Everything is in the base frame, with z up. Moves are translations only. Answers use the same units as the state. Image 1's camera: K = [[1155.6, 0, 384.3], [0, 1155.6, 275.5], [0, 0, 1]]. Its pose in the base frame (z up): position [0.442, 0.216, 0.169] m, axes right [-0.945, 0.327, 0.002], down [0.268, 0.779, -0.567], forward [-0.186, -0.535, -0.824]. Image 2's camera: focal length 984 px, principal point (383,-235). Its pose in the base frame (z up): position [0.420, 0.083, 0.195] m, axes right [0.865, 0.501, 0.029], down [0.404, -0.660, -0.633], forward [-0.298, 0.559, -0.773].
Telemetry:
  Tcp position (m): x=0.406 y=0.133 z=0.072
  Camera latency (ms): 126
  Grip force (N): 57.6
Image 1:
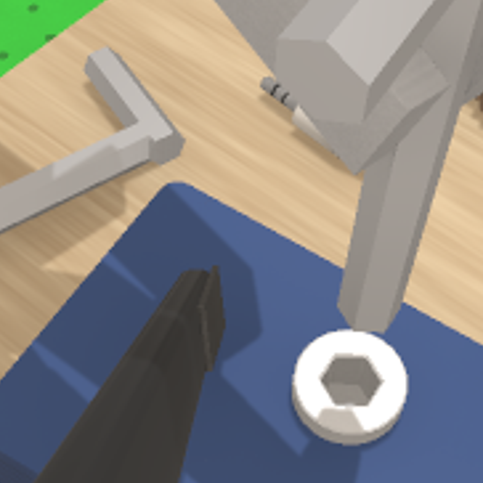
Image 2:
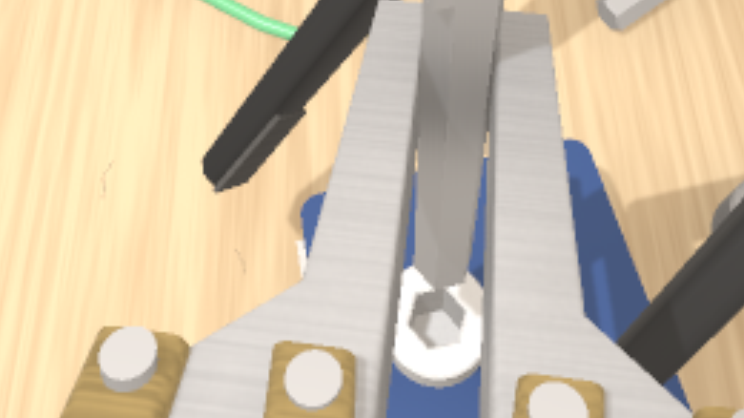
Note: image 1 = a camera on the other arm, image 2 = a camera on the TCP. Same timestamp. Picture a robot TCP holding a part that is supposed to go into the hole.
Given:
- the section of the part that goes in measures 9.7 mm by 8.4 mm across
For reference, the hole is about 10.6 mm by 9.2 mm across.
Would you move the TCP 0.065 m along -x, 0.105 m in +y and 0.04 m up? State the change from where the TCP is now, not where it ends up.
x=-0.065 y=0.105 z=0.040

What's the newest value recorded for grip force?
57.6 N
